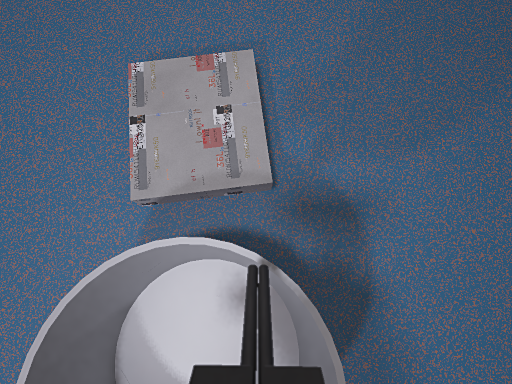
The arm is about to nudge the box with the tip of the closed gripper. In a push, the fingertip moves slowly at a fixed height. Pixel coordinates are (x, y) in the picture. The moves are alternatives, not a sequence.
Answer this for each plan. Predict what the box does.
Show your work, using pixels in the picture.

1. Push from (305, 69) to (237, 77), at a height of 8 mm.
Center of mass: (199, 126)
Looking along the push, its line passes 44 mm right of the center of mass.
Pushing on the right turns it counterclockwise.
Answer: It slides, and turns counterclockwise by about 10° (seen from above).

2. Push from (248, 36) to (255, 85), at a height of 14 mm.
Center of mass: (199, 126)
Looking along the push, its line passes 50 mm left of the center of mass.
Pushing on the left turns it clockwise.
Answer: It slides, and turns clockwise by about 20° (seen from above).

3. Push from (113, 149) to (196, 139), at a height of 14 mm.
Center of mass: (199, 126)
Looking along the push, its line passes 12 mm right of the center of mass.
Pushing on the right turns it counterclockwise.
Answer: It slides, and turns counterclockwise by about 10° (seen from above).

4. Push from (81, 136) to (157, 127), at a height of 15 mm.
Center of mass: (199, 126)
Looking along the push, its line passes 2 mm left of the center of mass.
That leaves almost no lever to turn it.
Answer: It slides along with almost no turn.

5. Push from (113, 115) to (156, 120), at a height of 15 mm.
Center of mass: (199, 126)
The line of the push goes through the center of mass.
That leaves almost no lever to turn it.
Answer: It slides along with almost no turn.

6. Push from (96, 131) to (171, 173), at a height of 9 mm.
Center of mass: (199, 126)
Looking along the push, its line passes 44 mm right of the center of mass.
Pushing on the right turns it counterclockwise.
Answer: It slides, and turns counterclockwise by about 25° (seen from above).
